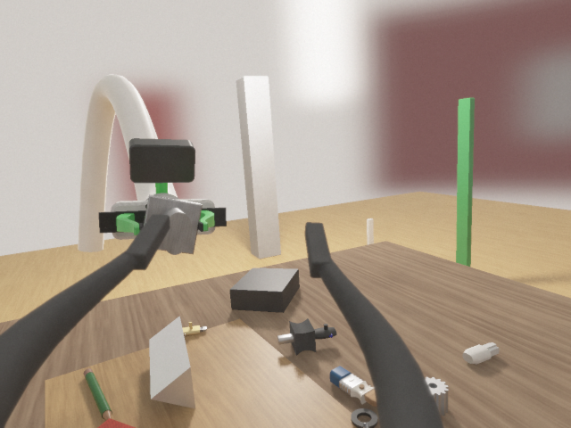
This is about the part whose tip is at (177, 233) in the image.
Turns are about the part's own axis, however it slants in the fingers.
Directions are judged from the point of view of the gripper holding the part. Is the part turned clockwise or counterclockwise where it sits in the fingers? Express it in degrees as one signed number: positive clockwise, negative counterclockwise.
-12
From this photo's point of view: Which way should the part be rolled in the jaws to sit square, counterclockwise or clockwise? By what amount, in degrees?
12 degrees counterclockwise
